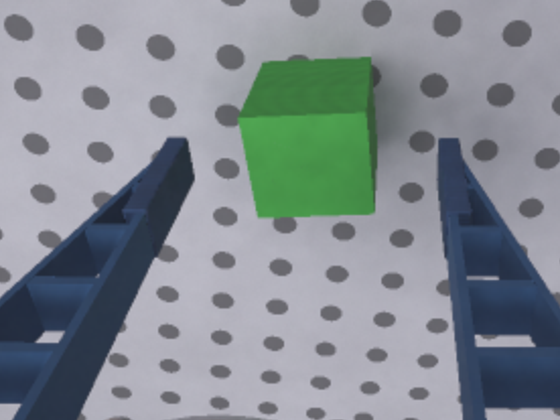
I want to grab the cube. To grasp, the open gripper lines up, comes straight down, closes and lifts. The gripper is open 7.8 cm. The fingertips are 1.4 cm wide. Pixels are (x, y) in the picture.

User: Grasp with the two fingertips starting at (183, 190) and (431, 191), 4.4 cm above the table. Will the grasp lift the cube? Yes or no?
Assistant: No
